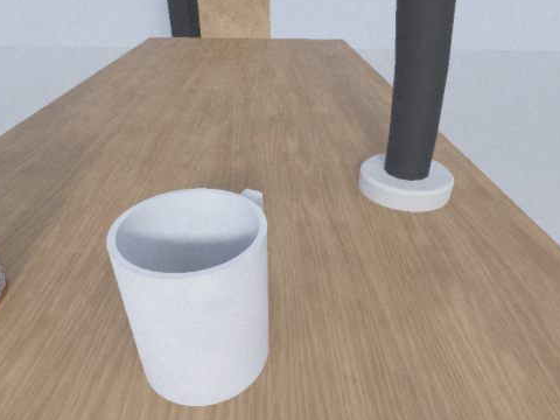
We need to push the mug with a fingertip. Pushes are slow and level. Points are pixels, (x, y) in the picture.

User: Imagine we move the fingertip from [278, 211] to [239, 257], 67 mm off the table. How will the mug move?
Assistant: It slides, and turns clockwise by about 30° (seen from above).
